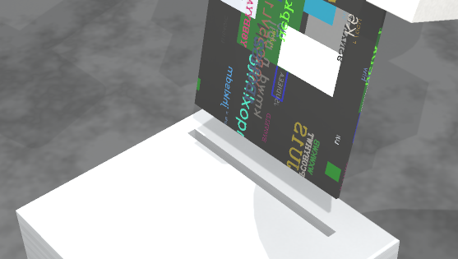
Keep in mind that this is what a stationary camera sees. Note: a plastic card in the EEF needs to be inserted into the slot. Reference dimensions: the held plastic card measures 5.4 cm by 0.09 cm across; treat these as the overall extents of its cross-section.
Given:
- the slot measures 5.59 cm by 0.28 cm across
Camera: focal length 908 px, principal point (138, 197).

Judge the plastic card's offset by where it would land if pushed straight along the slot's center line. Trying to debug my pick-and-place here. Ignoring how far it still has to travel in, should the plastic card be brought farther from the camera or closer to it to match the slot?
Closer
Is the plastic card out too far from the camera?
Yes
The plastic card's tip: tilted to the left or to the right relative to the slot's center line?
Left
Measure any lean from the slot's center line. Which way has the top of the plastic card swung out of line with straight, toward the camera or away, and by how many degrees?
Away from the camera, 9°
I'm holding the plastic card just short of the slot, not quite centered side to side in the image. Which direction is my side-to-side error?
Rightward.
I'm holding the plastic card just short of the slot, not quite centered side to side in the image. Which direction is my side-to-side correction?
Leftward.
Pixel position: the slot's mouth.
(256, 179)
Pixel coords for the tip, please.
(261, 148)
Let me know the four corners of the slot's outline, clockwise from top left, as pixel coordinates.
(187, 133), (194, 128), (336, 231), (328, 237)
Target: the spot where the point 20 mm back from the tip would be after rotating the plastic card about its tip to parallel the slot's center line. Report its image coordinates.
(261, 85)
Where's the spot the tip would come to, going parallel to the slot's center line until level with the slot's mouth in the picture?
(261, 176)
